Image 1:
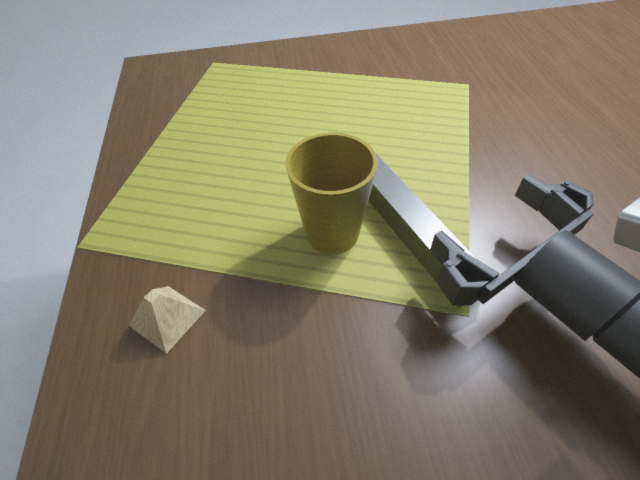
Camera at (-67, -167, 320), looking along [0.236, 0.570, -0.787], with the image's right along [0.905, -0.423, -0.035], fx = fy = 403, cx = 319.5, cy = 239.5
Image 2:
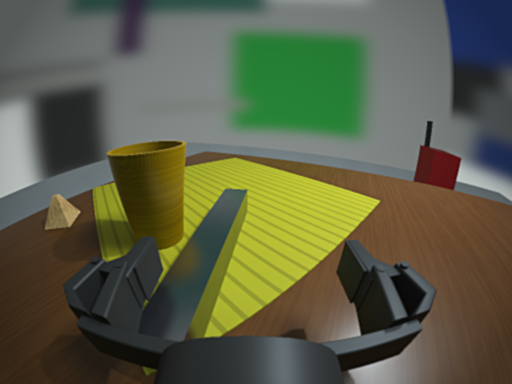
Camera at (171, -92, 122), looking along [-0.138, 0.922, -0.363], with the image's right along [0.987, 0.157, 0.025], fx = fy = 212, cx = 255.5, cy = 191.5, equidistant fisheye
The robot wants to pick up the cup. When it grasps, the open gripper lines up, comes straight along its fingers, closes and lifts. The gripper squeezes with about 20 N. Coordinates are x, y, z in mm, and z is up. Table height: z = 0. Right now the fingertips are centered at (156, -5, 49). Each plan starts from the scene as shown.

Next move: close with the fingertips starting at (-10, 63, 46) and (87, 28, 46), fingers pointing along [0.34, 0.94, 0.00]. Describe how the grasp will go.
It slips out as the fingers close.

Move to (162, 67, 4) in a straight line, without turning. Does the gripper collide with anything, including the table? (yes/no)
yes
